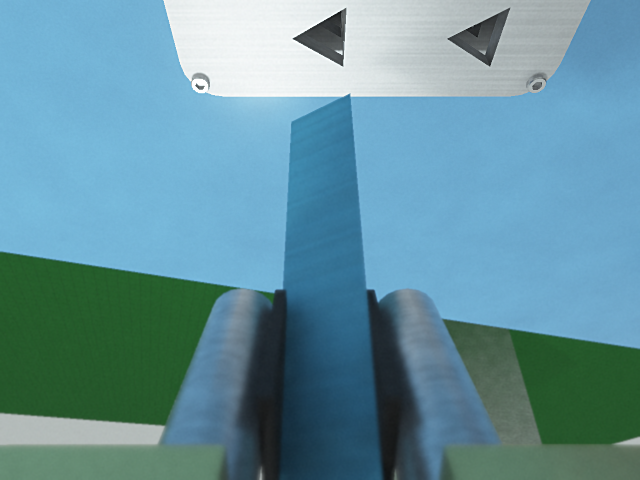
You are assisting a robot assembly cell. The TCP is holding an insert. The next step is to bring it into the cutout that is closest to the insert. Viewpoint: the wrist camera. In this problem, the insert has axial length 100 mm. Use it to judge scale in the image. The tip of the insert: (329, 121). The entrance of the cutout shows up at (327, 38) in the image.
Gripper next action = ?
It's lined up and straight, so guide it straight in.
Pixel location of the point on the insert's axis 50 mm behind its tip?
(334, 284)
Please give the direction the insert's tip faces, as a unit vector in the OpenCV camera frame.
[0.00, -0.80, 0.61]
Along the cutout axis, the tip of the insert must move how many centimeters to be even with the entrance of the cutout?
4.22 cm
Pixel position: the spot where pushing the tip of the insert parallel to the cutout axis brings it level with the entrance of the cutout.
(326, 38)
